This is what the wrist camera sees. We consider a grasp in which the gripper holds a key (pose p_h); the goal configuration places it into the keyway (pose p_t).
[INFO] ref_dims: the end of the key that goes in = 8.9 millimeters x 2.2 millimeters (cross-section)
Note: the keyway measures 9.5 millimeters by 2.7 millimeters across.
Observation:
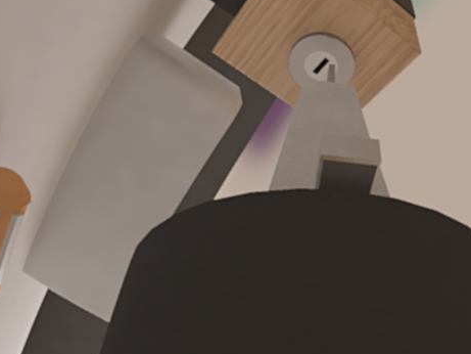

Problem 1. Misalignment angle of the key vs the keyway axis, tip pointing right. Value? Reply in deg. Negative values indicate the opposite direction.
-4
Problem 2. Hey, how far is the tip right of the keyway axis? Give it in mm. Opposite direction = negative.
4.4
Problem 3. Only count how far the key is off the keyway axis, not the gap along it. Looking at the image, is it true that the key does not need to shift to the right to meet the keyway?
Yes
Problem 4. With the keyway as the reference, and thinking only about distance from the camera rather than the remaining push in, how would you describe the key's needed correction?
Further from the camera
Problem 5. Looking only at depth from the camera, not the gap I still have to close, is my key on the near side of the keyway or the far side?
It's on the near side.
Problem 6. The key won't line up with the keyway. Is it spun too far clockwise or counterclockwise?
It's spun 31° too far counterclockwise.
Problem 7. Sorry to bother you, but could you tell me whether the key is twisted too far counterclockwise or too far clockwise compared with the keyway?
Counterclockwise
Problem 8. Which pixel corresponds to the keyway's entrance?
[320, 66]
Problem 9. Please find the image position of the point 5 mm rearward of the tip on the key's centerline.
[330, 76]
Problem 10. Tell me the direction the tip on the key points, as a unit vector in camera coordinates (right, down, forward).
[0.01, -0.65, 0.76]
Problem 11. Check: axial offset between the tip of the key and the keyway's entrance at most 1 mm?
no
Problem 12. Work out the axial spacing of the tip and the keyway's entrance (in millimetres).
15.7
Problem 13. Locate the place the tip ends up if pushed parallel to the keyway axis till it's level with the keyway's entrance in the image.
[333, 53]
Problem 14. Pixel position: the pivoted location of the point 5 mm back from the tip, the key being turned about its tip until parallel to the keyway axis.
[329, 76]
